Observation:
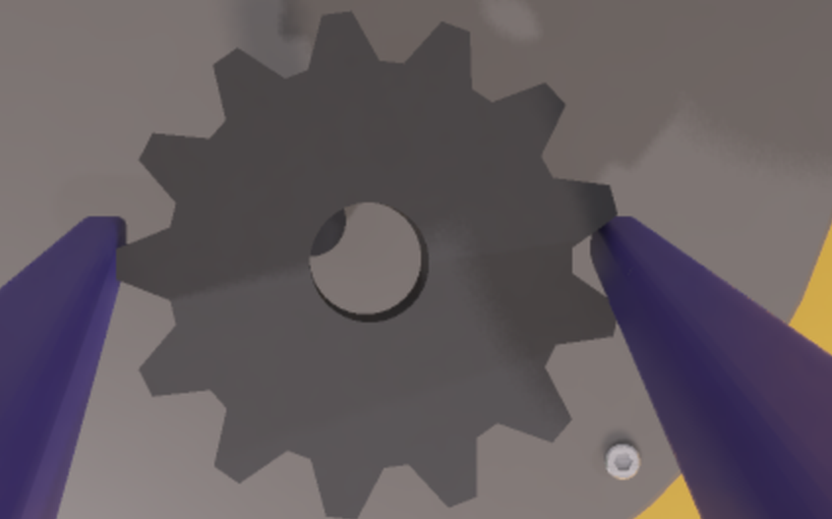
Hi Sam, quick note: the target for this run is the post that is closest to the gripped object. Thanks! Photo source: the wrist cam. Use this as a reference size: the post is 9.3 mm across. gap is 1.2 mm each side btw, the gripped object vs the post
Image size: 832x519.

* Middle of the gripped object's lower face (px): (365, 257)
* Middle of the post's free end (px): (309, 220)
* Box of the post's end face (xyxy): [273, 184, 345, 256]
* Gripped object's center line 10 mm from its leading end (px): (369, 262)
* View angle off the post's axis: 1 degree
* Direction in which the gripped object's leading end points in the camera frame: [0.00, 0.07, 1.00]

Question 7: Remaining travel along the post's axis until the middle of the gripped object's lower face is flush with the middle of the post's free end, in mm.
Hard to tell when looking along the axis: roughly 22 to 42 mm. A side view would help.
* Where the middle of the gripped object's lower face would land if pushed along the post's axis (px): (355, 246)
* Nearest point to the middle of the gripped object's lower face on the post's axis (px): (310, 225)

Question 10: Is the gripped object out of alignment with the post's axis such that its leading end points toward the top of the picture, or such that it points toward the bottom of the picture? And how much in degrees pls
0 degrees

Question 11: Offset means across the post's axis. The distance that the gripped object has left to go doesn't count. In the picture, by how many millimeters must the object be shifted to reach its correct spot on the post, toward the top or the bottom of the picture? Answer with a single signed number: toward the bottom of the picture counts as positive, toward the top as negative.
-3 mm
